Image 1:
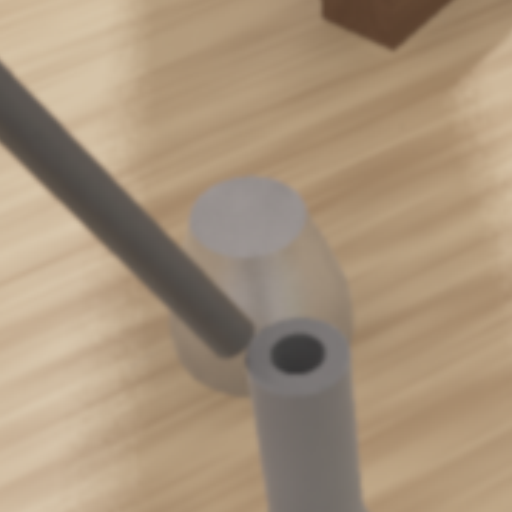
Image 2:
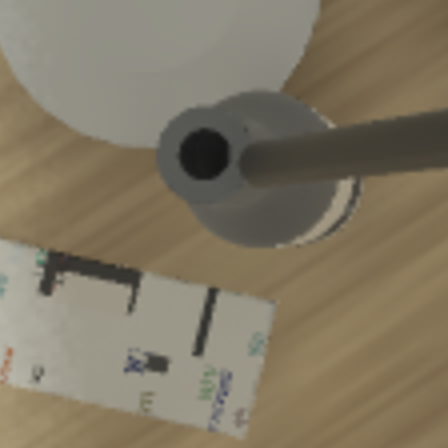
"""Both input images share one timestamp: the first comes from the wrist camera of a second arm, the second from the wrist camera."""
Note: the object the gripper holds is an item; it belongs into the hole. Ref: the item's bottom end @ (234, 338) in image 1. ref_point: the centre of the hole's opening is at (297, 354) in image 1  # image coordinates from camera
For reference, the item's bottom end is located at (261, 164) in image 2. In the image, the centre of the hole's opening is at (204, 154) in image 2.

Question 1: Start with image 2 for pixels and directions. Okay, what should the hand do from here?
Swing the item's rear end 28.3° left, pivoting on its tip. Move the item 8 mm left and 1 mm up in the image. Then push it straight in.

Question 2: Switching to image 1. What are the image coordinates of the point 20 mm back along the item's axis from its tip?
(136, 239)

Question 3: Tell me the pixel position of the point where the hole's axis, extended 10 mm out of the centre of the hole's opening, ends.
(291, 298)

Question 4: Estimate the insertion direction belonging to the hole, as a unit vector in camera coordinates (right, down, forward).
[-0.02, 0.62, 0.79]

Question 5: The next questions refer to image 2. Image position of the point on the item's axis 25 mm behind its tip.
(334, 154)

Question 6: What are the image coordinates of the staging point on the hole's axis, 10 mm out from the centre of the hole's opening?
(192, 151)

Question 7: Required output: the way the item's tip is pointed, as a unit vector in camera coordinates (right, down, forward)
[-0.48, 0.15, 0.87]

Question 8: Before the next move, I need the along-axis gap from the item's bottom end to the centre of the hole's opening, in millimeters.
2

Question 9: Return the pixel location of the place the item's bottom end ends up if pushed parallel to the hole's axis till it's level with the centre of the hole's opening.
(262, 164)

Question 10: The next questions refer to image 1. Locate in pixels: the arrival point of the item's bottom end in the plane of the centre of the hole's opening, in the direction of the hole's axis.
(235, 347)

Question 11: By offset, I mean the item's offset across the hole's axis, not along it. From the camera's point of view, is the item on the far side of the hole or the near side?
The far side

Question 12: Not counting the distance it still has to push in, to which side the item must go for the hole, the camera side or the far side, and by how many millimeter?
To the camera side, 2 mm.
